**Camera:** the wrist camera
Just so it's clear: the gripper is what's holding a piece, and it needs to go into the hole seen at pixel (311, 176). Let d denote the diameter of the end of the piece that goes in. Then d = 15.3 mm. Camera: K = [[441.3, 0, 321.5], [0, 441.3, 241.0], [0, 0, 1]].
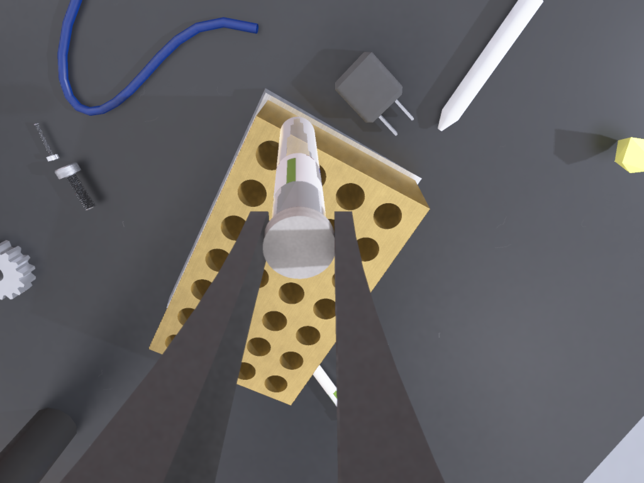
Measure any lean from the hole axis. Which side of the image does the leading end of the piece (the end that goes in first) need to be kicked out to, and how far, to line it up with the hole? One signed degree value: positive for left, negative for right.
-5°

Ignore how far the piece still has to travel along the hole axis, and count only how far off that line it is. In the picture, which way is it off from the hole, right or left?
left

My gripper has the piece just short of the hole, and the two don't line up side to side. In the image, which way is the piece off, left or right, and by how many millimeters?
Left, 10.4 mm

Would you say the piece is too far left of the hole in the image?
Yes

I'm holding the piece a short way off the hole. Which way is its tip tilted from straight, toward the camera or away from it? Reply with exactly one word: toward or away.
toward

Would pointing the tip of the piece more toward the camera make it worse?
Yes

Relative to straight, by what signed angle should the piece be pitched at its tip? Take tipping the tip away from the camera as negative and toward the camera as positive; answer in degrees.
-2°

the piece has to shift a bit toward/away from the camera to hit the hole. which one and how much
away, 28.2 mm

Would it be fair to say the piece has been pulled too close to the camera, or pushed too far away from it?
pulled

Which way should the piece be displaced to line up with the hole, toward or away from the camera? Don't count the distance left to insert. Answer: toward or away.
away
